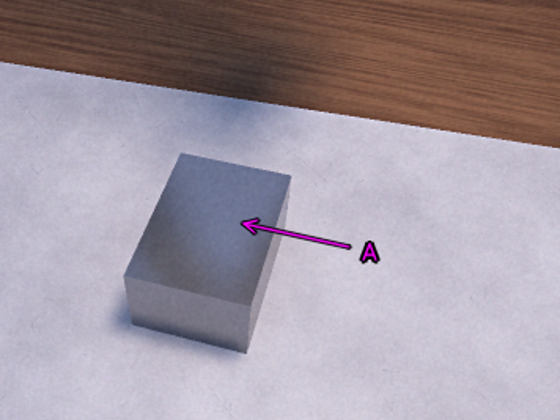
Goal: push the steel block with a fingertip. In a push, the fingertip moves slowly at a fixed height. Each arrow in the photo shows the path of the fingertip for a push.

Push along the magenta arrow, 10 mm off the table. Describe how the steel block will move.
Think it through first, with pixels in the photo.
The push goes from (348, 247) to (243, 223).
In the photo, it goes mostly left.
The center of mass is at (212, 249). Projected to the push's height, it's at (212, 262).
The push's line passes above the center of mass.
Pushing left, above the center of mass, turns it counterclockwise.
Answer: It slides, and turns counterclockwise by about 25° (seen from above).
